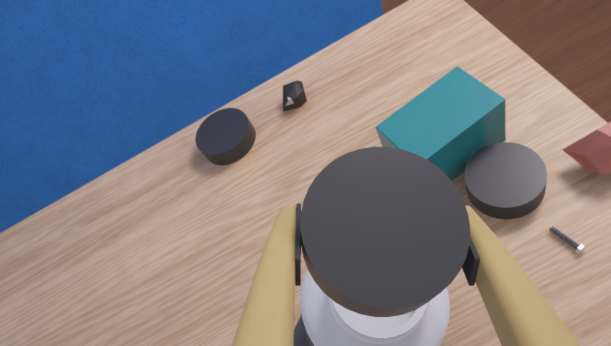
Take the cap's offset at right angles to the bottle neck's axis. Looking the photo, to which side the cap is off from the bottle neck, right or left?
Left

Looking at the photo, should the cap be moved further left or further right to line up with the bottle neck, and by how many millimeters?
Further right, 7 mm

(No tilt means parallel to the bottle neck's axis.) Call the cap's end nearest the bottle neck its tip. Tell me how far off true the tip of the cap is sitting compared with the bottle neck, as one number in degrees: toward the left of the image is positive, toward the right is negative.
2°
